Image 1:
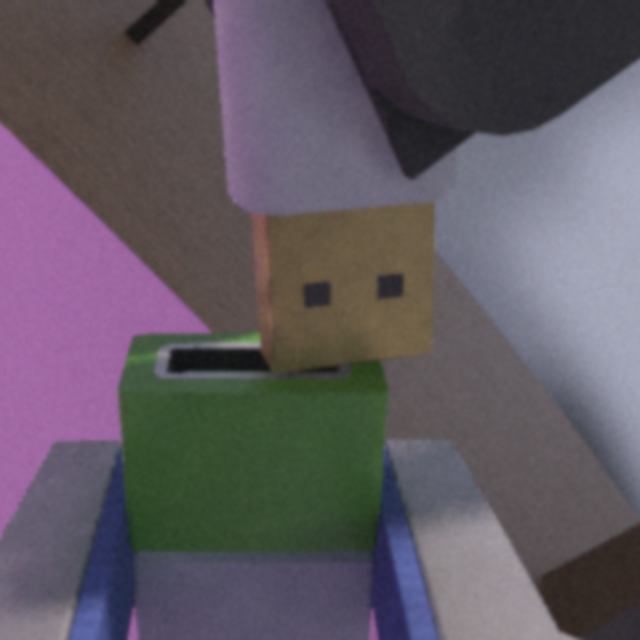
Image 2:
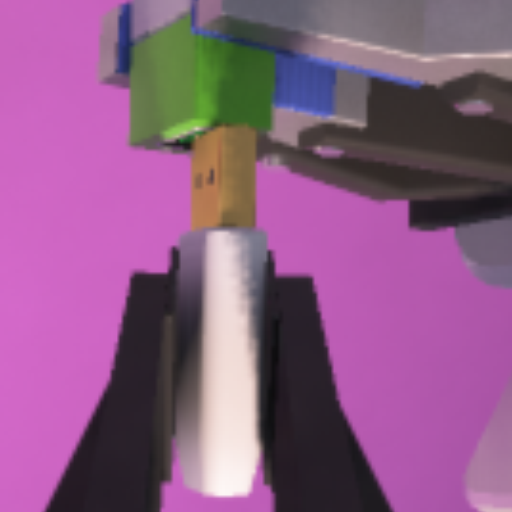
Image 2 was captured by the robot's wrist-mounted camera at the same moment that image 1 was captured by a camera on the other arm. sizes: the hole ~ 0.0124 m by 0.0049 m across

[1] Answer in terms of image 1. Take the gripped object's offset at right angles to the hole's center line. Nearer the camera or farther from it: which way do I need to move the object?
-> Nearer the camera.
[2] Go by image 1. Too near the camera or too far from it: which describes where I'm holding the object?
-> Too far from it.
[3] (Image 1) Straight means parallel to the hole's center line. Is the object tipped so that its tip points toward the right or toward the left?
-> Its tip points toward the right.
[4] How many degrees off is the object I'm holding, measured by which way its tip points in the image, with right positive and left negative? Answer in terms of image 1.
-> 3°
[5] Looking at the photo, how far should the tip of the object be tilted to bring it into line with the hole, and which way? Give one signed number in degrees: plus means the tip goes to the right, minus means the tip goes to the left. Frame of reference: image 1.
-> -3°
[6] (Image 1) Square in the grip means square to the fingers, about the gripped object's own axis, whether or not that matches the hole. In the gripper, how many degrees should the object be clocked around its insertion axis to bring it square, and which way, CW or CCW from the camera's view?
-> 18° CCW
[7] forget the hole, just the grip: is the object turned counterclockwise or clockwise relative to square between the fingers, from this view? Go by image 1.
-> clockwise
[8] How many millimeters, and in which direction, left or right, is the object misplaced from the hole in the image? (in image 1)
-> 6.8 mm, right
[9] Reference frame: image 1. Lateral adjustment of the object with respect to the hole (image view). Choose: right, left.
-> Left
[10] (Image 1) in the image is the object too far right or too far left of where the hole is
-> too far right
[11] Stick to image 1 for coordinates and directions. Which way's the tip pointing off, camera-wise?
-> Away from the camera.
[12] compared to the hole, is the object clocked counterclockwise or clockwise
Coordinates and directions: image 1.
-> counterclockwise
